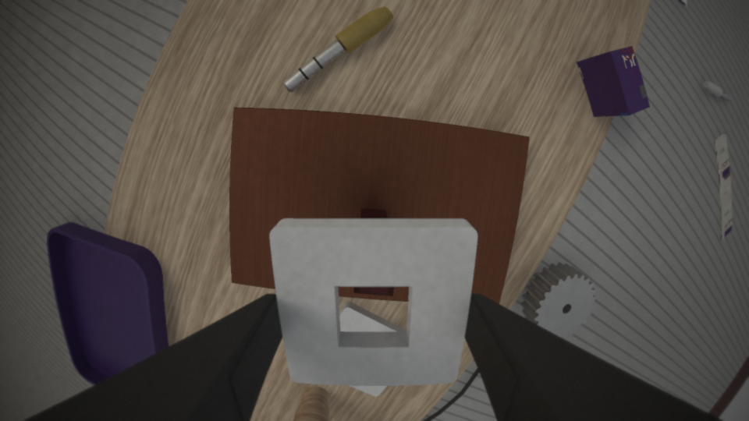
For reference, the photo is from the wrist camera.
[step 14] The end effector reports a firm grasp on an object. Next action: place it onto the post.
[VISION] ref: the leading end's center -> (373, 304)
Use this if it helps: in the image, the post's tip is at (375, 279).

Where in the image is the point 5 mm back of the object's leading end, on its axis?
(373, 315)
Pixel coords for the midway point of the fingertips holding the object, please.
(373, 316)
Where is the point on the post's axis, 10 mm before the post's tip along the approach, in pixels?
(376, 298)
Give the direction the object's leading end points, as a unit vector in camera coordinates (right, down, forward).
[0.00, -0.24, 0.97]
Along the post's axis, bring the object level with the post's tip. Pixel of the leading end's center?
(373, 301)
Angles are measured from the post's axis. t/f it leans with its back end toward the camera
false
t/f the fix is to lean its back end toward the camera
true
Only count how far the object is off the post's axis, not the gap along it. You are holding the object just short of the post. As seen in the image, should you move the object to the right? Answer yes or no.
Yes
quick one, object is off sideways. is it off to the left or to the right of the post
to the left
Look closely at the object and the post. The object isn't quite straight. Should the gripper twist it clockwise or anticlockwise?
clockwise
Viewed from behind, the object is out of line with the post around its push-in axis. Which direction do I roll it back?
Clockwise
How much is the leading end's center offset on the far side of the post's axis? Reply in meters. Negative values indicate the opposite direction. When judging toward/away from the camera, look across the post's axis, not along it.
0.0061
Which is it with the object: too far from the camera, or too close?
Too far from the camera, 6.1 mm.
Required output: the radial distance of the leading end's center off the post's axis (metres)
0.0061
